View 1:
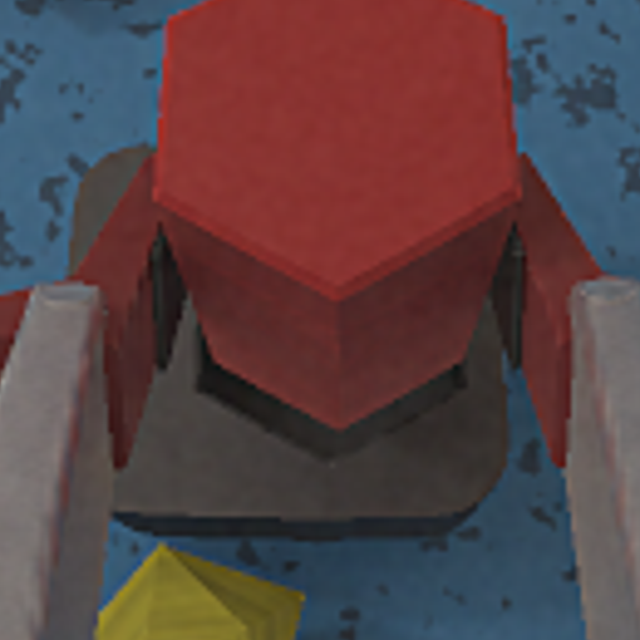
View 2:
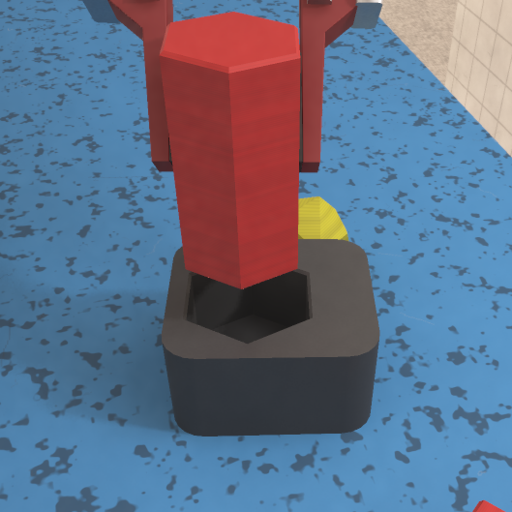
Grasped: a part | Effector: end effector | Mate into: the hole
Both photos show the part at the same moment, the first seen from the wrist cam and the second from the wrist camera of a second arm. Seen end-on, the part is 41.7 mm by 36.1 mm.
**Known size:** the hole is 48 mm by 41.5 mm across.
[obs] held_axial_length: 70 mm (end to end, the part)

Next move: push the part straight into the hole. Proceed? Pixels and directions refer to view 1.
Yes. It's lined up and straight, so push it straight in.
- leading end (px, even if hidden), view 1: (338, 300)
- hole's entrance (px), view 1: (329, 319)
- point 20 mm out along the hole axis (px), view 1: (328, 284)
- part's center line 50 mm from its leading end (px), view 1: (337, 178)
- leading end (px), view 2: (242, 252)
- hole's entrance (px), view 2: (248, 294)
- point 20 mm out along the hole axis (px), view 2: (246, 247)
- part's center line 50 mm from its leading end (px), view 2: (235, 110)
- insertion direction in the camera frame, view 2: [-0.05, 0.72, 0.69]
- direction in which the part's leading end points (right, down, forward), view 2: [-0.05, 0.72, 0.69]
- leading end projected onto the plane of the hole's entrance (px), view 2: (244, 291)
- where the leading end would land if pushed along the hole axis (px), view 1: (338, 328)
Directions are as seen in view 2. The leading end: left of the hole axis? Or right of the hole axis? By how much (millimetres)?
left, 1 mm
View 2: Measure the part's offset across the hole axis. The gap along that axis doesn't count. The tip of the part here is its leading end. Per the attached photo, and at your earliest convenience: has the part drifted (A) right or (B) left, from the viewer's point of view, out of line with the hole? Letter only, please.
B
